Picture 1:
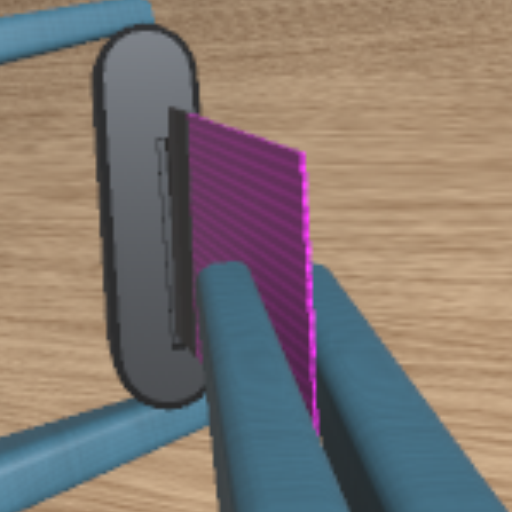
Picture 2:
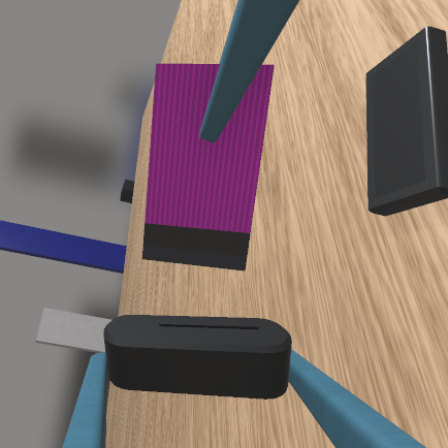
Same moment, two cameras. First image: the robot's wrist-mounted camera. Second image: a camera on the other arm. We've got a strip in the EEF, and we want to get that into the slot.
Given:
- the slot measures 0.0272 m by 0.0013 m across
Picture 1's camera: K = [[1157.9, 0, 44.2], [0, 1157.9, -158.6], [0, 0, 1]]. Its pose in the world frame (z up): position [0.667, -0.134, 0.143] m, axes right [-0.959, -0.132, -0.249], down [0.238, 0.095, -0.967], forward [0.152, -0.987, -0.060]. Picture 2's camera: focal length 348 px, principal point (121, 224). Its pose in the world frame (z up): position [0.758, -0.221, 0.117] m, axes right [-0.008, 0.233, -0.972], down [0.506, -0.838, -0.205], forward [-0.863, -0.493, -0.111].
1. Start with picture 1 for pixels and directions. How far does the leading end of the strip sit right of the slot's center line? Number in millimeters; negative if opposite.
-1.5

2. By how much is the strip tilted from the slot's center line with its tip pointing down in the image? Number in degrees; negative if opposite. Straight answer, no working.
-6

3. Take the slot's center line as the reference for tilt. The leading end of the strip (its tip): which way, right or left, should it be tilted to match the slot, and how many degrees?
Right, 7°

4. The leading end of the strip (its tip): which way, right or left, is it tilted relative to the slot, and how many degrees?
Left, 7°

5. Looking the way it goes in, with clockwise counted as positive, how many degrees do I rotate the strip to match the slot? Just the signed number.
-2

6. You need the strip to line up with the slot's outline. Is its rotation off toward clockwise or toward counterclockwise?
It's off toward clockwise.

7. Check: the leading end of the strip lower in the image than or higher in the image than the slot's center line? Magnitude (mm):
4.1 mm higher

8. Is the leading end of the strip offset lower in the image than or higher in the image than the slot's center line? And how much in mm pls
4.1 mm higher

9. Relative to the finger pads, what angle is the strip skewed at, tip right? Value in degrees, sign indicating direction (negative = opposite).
-7
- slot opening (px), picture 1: (170, 241)
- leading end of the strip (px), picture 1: (174, 218)
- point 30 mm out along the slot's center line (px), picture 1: (198, 262)
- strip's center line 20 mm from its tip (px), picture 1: (217, 251)
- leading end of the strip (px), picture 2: (192, 264)
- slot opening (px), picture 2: (208, 325)
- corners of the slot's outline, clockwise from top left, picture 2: (160, 323), (258, 326), (259, 329), (160, 325)
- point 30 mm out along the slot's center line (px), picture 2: (208, 225)
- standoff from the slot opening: 19.7 mm
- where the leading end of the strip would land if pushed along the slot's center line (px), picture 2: (193, 328)
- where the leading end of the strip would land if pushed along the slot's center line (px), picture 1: (159, 210)

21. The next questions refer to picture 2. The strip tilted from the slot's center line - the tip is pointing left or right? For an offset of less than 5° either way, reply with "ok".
left

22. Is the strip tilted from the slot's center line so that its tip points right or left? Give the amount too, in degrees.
6° left
